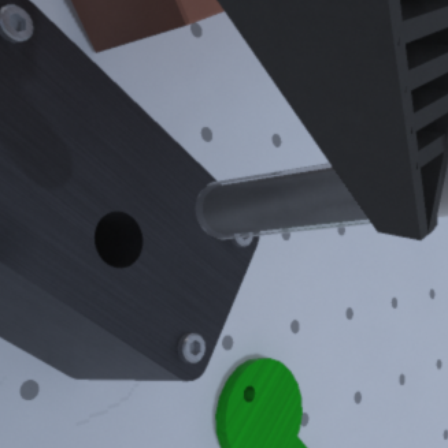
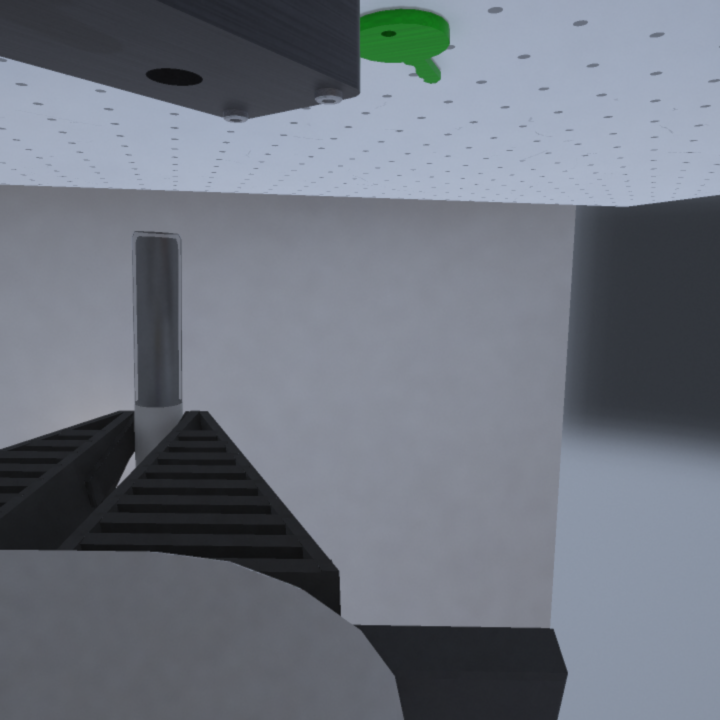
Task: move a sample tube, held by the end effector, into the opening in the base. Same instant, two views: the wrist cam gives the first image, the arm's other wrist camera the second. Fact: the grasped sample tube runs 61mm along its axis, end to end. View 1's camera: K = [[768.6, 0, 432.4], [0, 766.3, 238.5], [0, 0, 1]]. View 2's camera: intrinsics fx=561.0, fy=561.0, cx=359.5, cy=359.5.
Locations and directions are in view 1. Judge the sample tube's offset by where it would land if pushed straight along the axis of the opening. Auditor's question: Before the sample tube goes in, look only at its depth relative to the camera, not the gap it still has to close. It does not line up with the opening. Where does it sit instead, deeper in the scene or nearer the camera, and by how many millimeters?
Nearer the camera, 4.2 mm
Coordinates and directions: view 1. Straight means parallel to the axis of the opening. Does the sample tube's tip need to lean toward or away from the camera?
It needs to lean toward the camera.
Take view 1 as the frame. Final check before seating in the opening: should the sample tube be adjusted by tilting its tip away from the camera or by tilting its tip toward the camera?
It should be adjusted by tilting its tip 3° toward the camera.
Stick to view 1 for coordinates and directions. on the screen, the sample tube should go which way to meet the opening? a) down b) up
a
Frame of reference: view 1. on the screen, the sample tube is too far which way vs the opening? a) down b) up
b
